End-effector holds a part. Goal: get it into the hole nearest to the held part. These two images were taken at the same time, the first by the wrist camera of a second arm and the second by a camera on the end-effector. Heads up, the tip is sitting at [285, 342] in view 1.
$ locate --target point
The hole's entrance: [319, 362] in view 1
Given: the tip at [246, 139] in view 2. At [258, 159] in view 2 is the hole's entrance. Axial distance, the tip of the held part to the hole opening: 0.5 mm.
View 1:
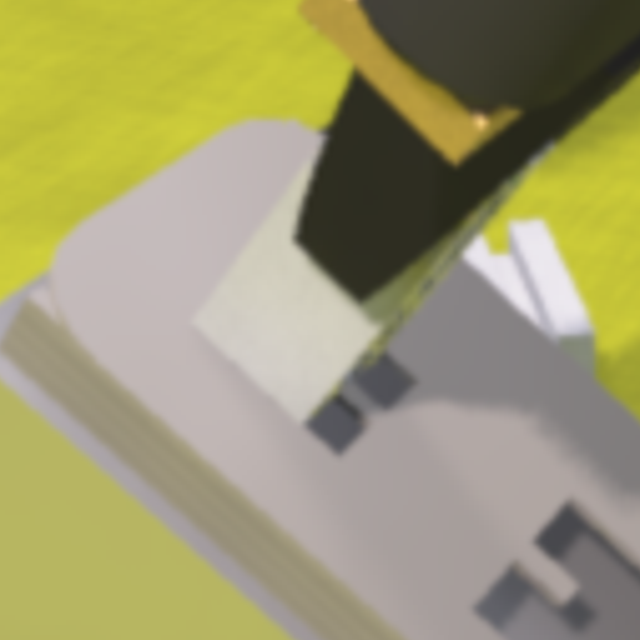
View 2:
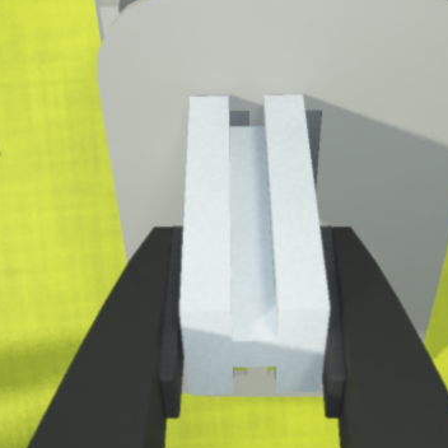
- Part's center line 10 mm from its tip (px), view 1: [319, 299]
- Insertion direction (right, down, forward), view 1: [-0.58, 0.48, 0.66]
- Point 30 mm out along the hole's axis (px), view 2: [260, 277]
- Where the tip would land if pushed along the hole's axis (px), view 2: [246, 138]
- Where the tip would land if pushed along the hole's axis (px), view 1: [283, 345]
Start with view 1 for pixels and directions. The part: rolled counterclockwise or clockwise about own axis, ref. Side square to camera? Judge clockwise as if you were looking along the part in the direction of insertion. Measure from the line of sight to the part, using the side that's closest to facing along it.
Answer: Clockwise
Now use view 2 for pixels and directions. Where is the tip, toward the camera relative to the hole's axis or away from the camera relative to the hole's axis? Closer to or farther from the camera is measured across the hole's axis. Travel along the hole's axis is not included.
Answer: Toward
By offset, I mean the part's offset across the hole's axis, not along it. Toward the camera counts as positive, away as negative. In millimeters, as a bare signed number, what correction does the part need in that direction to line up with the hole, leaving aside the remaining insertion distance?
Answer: -5
